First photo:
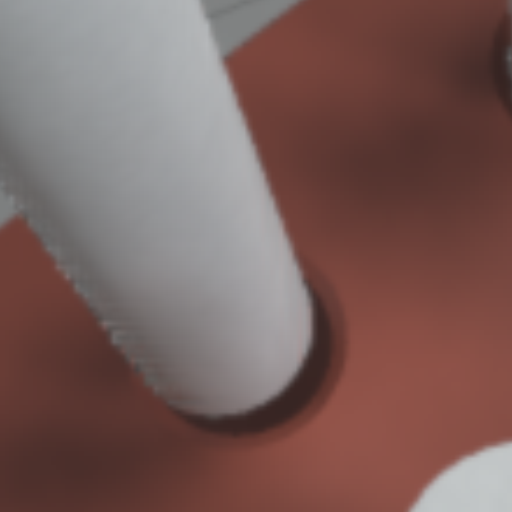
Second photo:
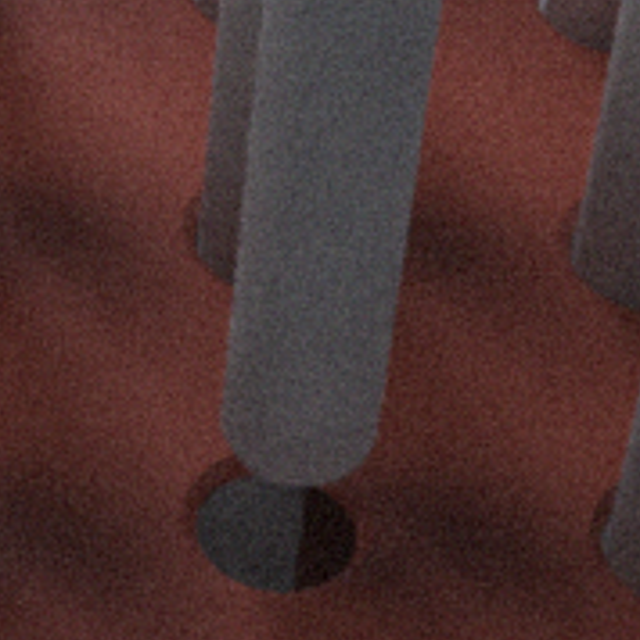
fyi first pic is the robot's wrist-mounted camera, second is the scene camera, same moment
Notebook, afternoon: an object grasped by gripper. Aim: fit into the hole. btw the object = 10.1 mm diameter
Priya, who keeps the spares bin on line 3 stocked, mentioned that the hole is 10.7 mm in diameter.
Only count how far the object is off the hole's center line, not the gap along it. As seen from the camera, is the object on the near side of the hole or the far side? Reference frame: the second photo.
far
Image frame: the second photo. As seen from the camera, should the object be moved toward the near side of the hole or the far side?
near
